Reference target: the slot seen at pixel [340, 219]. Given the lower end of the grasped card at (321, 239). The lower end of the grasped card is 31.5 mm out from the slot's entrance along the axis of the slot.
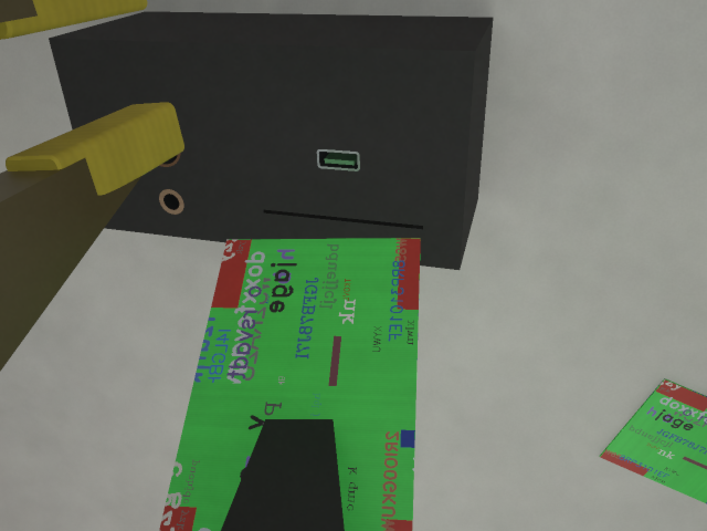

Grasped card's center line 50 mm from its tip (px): (298, 416)
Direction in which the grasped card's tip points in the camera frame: [0.08, -0.84, 0.53]
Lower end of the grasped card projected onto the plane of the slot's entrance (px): (352, 193)

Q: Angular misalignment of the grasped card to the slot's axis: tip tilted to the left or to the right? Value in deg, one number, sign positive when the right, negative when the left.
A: -9

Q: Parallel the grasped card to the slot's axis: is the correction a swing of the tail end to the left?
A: Yes

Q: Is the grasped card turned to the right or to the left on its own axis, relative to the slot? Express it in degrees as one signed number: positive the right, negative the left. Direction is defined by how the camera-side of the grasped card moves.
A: -1

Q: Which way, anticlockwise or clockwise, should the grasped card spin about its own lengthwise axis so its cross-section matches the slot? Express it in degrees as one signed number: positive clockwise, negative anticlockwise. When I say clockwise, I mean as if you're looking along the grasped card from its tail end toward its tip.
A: 1

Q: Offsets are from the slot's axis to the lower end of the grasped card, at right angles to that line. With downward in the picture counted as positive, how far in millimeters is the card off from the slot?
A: -9.5 mm

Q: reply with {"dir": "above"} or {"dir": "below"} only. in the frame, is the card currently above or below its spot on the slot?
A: {"dir": "above"}

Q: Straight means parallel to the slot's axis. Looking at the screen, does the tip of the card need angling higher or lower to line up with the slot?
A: Lower

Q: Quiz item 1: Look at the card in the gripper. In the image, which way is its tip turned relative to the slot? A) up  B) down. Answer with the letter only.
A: A
